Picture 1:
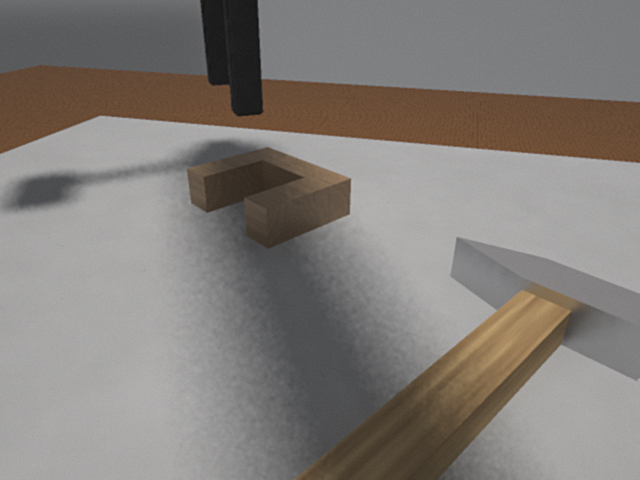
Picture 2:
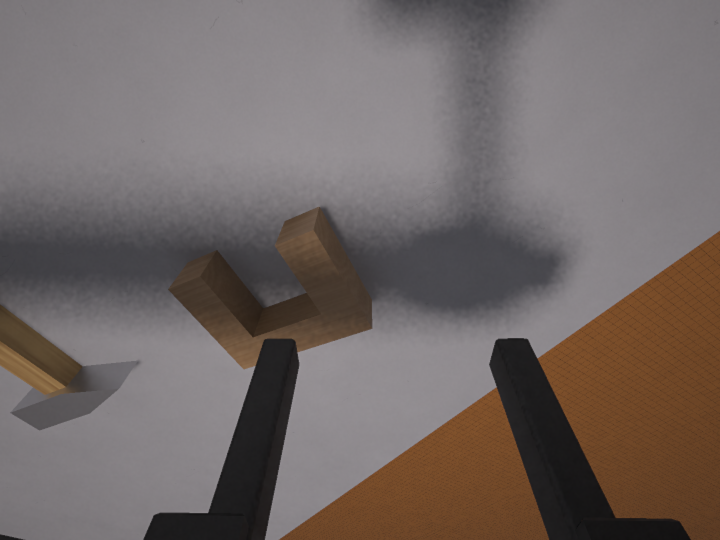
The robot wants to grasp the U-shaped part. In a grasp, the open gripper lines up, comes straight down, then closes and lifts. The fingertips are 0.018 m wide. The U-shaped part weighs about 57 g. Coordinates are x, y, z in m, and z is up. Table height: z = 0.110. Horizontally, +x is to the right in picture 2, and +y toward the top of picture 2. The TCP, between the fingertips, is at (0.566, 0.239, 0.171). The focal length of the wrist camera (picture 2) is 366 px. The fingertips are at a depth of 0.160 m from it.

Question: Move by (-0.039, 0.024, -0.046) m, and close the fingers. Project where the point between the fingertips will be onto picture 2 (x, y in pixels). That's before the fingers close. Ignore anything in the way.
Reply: (313, 247)

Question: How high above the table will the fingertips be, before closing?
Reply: 0.015 m

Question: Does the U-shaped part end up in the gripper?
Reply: Yes.

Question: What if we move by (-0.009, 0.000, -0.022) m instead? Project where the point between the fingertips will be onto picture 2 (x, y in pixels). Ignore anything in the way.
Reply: (371, 316)

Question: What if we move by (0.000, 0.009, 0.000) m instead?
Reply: (395, 335)

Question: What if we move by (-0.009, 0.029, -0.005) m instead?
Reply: (374, 289)

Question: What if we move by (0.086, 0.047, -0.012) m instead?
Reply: (621, 244)
